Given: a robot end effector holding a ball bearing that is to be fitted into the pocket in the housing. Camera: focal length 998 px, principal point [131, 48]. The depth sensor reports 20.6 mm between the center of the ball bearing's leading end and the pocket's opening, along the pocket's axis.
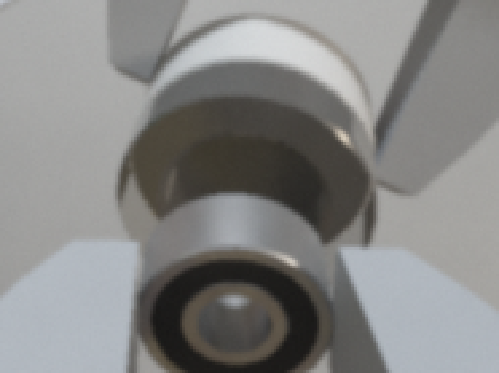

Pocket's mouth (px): [243, 207]
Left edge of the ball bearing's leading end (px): [143, 259]
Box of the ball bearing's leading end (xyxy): [142, 194, 326, 338]
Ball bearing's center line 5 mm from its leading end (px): [234, 300]
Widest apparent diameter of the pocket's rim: 160 px
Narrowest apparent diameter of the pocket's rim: 129 px
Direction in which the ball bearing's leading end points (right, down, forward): [0.09, -0.46, 0.88]
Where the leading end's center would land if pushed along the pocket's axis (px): [249, 167]
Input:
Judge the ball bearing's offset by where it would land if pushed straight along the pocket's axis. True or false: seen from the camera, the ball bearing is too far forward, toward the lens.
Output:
True
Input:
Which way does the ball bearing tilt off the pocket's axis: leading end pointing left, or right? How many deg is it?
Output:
5° left
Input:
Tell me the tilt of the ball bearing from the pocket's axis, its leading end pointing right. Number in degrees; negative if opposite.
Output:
-5
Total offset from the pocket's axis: 6.4 mm
